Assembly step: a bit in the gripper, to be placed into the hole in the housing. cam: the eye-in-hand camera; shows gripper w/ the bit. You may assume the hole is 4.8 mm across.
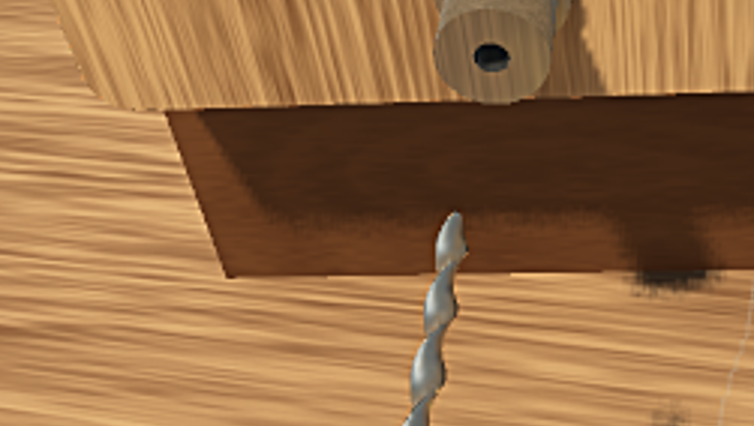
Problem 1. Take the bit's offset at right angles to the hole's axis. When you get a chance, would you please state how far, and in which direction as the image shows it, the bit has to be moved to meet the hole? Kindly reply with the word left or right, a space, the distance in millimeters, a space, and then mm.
right 0.9 mm
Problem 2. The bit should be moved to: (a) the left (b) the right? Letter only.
b
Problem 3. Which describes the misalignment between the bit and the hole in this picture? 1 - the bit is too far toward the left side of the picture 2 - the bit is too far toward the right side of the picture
1
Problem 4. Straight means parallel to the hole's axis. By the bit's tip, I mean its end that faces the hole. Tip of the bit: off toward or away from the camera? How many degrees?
Away, 2°
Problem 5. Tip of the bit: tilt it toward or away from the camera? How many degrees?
Toward, 2°
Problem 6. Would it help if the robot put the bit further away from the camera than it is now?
No
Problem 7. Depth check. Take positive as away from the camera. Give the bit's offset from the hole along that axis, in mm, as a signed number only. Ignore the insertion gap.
+1.2
